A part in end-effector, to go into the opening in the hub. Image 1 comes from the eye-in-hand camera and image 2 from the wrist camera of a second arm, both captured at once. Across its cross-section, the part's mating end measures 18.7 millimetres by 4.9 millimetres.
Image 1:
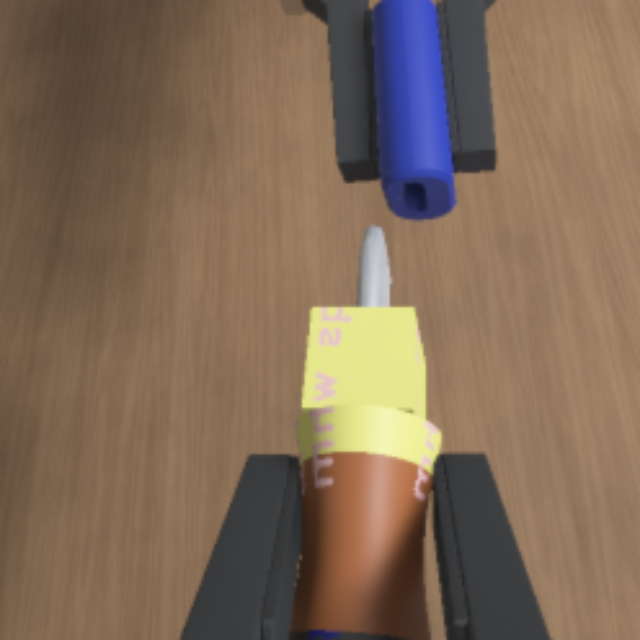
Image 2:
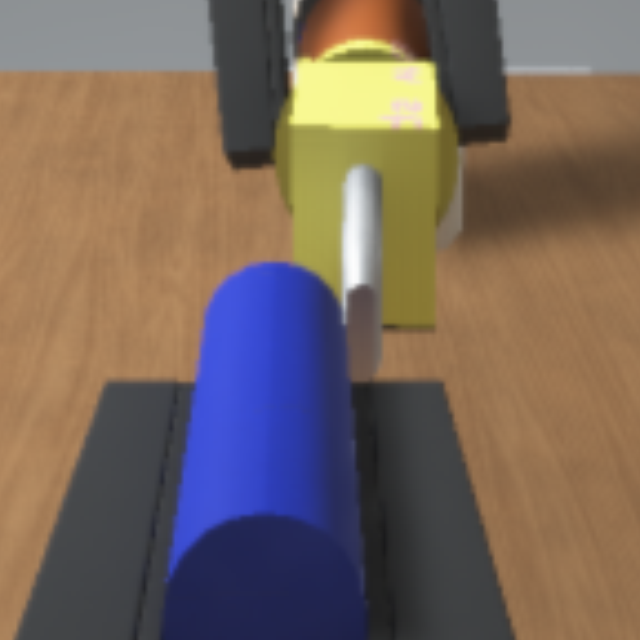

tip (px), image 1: (376, 241)
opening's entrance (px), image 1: (415, 197)
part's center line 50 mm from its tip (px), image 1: (364, 505)
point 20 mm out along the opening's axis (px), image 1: (422, 290)
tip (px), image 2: (361, 334)
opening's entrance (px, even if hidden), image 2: (283, 380)
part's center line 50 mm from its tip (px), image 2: (367, 117)
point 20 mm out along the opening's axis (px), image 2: (285, 296)
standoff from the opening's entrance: 9.2 mm
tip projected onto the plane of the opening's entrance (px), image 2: (364, 375)
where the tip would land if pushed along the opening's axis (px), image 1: (374, 200)

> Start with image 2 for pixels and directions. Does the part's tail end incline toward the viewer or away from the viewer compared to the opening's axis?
toward

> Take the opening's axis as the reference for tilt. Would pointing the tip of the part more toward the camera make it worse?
No

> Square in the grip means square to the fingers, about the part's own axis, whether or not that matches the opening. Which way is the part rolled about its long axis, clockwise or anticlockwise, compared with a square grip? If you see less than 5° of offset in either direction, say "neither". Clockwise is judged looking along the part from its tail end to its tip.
anticlockwise

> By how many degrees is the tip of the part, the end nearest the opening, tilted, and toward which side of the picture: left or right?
4° to the left

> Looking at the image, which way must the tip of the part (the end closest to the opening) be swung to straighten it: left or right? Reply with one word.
right

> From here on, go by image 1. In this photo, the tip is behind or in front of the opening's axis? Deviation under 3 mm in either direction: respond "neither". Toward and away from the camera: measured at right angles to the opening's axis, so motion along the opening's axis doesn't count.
neither
